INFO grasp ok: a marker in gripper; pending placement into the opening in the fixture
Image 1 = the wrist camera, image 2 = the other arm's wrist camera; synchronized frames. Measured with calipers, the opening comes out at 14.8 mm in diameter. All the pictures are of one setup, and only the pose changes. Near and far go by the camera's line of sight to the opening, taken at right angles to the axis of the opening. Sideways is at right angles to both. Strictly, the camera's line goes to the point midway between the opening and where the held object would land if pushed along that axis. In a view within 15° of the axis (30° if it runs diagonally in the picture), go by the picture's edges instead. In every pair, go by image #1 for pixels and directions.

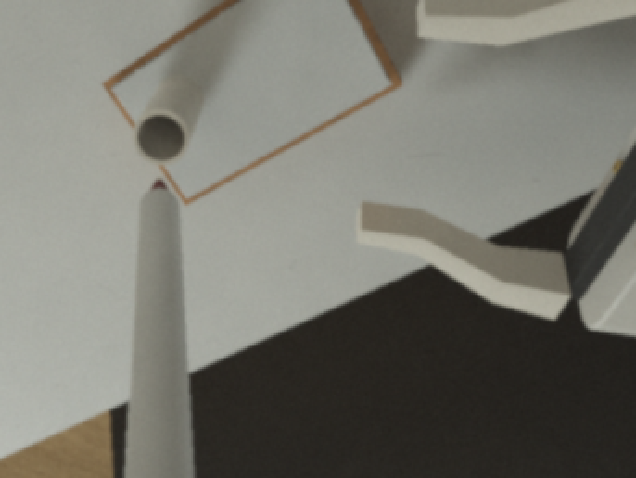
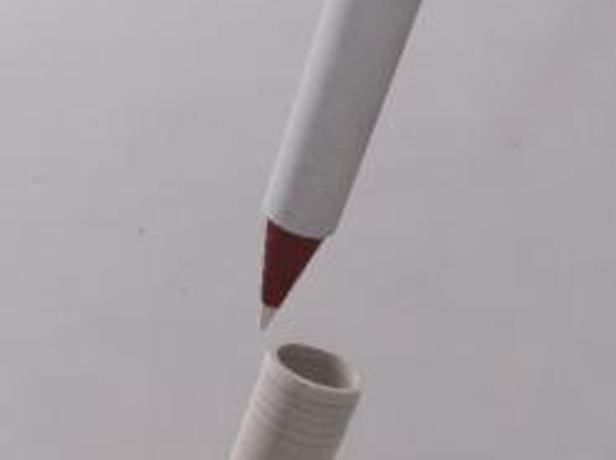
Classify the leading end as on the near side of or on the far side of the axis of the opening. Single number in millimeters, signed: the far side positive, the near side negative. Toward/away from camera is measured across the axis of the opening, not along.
10.3
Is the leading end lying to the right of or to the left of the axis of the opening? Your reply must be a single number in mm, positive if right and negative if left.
4.6
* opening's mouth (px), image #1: x=160, y=138
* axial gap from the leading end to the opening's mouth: 4.0 mm

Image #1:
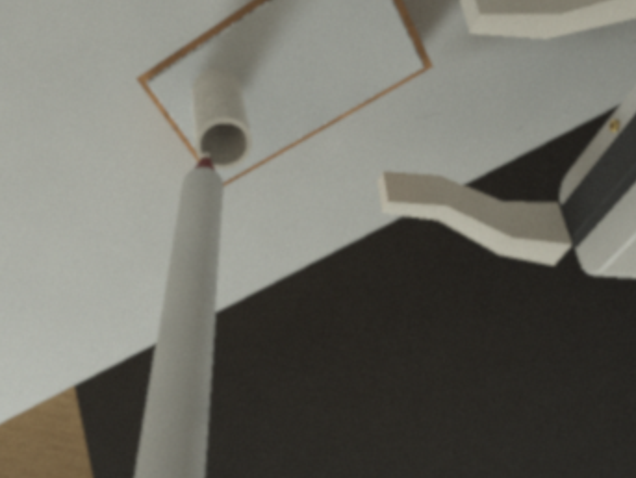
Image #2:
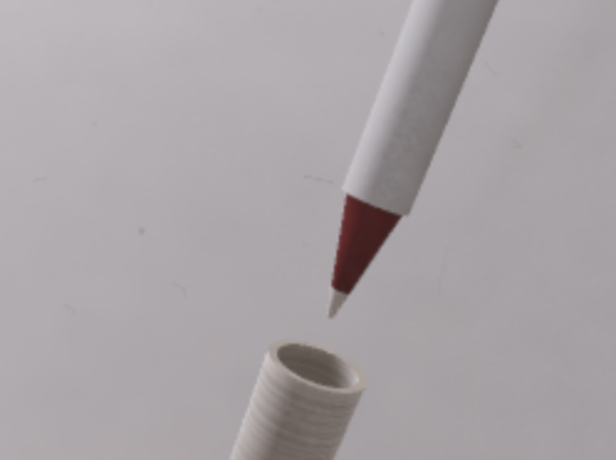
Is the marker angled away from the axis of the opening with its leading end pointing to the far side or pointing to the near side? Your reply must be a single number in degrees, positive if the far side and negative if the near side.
3
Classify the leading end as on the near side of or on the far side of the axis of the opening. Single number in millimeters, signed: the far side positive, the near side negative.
-1.3
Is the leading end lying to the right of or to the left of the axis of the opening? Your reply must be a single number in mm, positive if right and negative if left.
-5.5
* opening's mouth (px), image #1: x=223, y=144
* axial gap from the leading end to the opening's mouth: 6.7 mm
